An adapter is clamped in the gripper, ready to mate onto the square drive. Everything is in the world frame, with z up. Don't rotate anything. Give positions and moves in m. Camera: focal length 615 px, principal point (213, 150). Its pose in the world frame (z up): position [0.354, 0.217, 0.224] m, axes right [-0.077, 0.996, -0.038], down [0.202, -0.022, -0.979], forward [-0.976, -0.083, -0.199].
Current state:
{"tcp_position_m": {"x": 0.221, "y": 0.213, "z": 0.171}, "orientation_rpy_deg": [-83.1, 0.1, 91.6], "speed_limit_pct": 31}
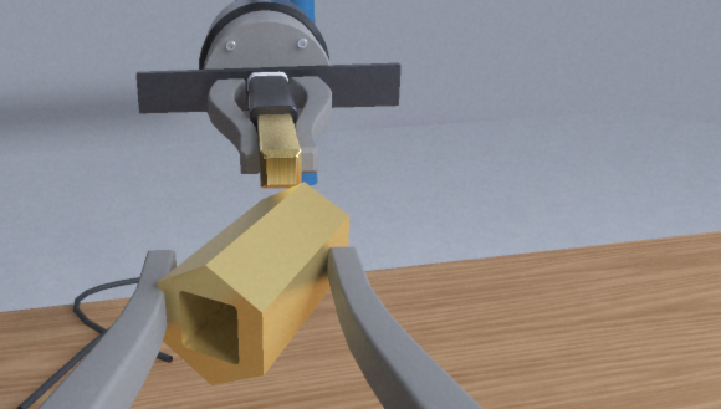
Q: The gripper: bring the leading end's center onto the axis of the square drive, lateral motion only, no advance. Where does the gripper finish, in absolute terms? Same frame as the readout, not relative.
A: {"x": 0.222, "y": 0.209, "z": 0.175}
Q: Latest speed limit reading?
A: 31%
